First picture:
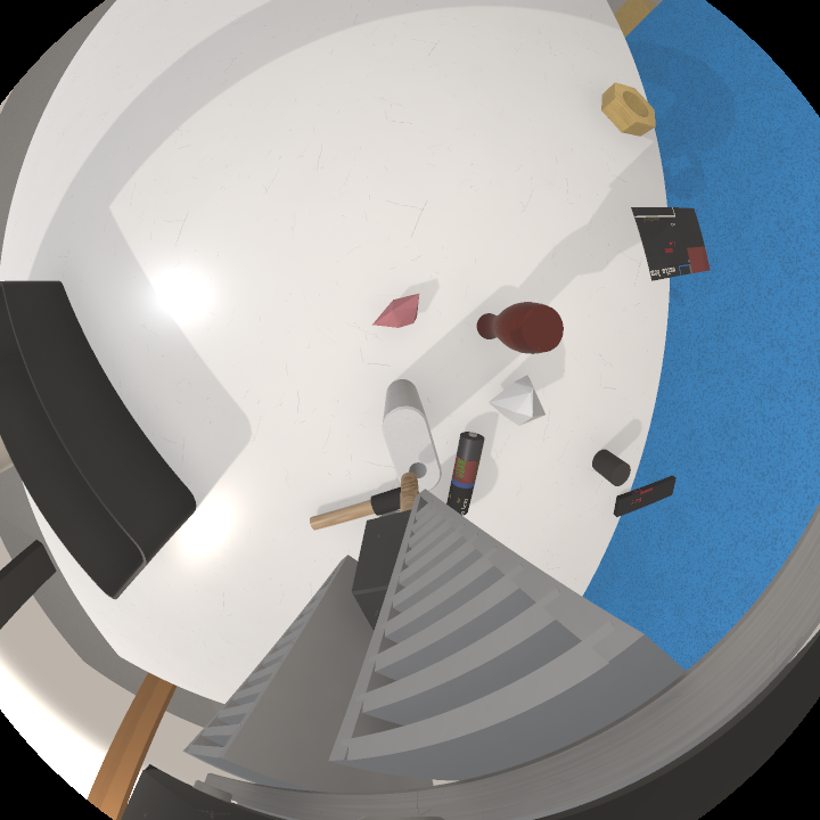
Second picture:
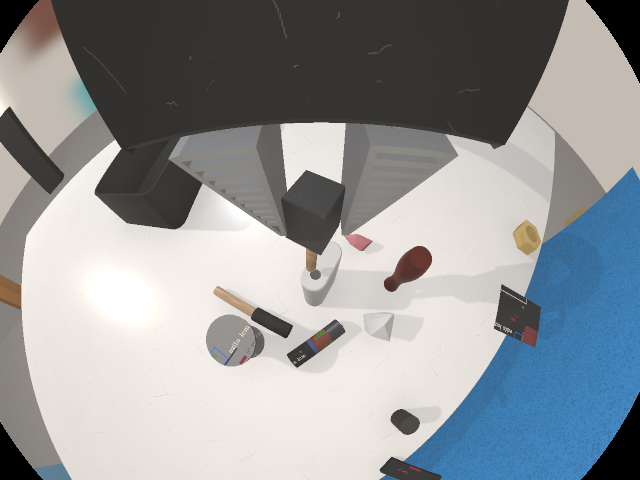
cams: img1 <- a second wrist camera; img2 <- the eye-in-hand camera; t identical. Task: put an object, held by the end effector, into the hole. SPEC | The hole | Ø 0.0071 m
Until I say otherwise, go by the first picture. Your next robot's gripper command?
Swing the object's tail end 5 degrees further from the camera, pivoting on its leading end. Move the object 3.7 mm to the right. Then guide it straight in.
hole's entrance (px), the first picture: (417, 470)
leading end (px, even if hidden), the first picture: (409, 479)
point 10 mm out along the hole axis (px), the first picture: (419, 482)
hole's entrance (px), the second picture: (315, 274)
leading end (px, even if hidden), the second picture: (310, 267)
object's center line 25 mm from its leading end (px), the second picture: (311, 248)
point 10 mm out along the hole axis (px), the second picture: (315, 269)
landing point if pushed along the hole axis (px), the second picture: (311, 271)
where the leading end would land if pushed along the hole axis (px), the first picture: (408, 471)

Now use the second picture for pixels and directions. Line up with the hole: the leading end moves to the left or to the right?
right

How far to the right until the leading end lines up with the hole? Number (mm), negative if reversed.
+2.8
